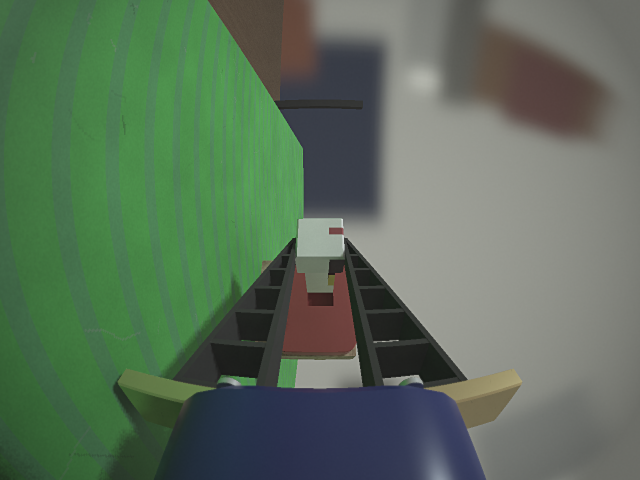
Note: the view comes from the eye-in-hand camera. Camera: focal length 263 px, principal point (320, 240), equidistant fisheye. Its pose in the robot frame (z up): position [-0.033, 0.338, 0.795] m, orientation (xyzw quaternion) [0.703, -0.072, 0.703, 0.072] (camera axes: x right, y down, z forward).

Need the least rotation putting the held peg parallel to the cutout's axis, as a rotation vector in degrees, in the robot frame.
[0, 0, 0]
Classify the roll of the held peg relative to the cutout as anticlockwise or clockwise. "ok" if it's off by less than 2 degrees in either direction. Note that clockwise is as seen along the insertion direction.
ok
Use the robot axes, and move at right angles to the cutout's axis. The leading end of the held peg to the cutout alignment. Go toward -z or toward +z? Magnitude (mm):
0.3 mm +z
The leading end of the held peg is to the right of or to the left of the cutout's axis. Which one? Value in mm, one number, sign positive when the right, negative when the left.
-0.3
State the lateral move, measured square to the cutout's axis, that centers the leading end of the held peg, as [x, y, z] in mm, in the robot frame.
[-0.8, -0.8, 0.3]
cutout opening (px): (320, 293)
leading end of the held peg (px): (320, 280)
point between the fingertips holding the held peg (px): (320, 242)
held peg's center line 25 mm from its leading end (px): (320, 265)
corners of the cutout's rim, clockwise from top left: (307, 281), (332, 281), (333, 305), (307, 305)
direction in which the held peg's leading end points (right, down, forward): [0.00, 0.52, 0.85]
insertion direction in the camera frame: [0.00, 0.52, 0.85]
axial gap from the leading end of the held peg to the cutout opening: 24.7 mm
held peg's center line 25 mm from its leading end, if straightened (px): (320, 265)
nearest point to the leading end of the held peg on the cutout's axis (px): (320, 282)
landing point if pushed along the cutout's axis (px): (320, 292)
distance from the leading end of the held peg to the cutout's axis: 1.2 mm
